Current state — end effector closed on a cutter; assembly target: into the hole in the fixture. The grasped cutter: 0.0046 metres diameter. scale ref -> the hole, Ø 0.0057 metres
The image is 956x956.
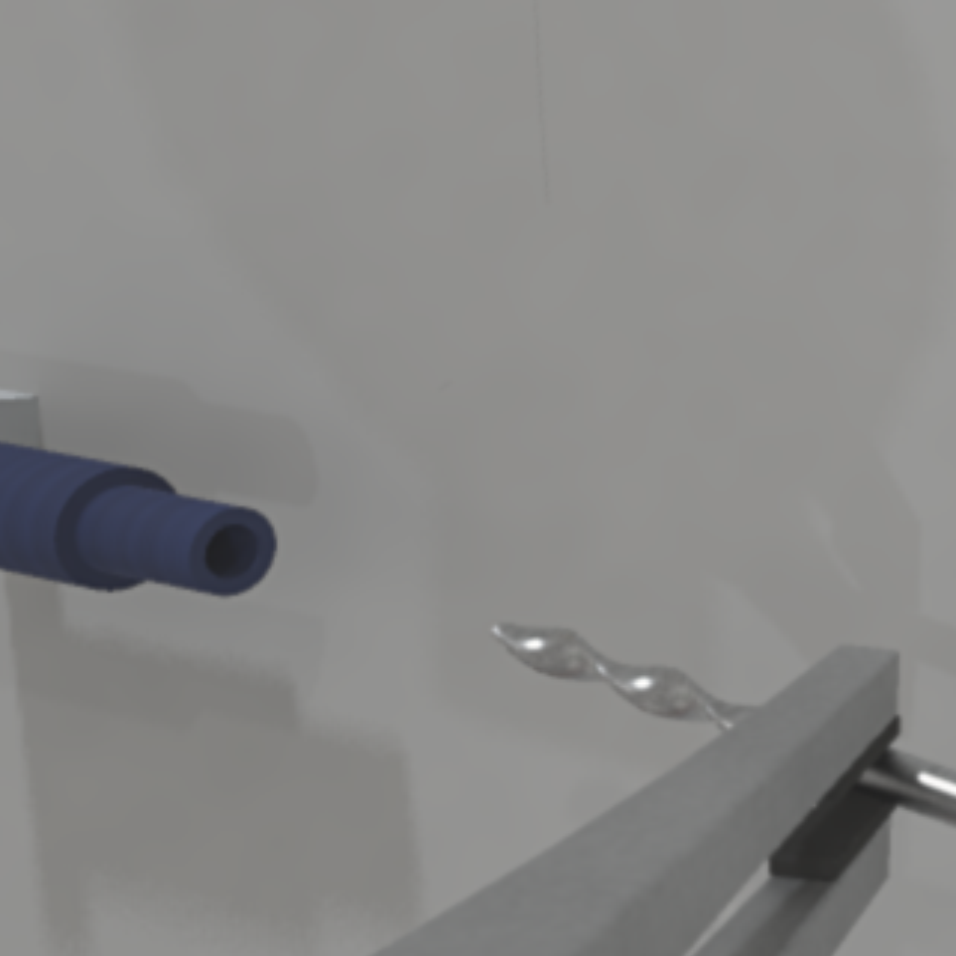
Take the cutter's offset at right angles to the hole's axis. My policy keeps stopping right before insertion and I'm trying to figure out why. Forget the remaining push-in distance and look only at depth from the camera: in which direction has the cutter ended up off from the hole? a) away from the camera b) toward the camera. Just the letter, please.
b
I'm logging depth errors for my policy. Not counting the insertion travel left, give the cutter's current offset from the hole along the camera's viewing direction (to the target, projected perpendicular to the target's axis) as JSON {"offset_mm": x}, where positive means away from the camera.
{"offset_mm": -5}
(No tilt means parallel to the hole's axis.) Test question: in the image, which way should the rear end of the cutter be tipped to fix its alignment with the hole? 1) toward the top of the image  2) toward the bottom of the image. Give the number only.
1
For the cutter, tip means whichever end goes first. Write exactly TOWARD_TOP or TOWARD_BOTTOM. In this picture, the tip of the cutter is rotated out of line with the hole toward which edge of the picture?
TOWARD_TOP
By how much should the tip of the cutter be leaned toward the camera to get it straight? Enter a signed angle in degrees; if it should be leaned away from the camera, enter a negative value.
-7°
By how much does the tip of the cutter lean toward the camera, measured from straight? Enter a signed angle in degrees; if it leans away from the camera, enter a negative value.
7°
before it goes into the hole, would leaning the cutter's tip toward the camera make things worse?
yes
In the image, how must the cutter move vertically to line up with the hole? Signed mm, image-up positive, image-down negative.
+2 mm
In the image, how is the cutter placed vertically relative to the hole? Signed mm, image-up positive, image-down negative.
-2 mm
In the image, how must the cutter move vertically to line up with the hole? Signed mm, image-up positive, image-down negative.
+2 mm
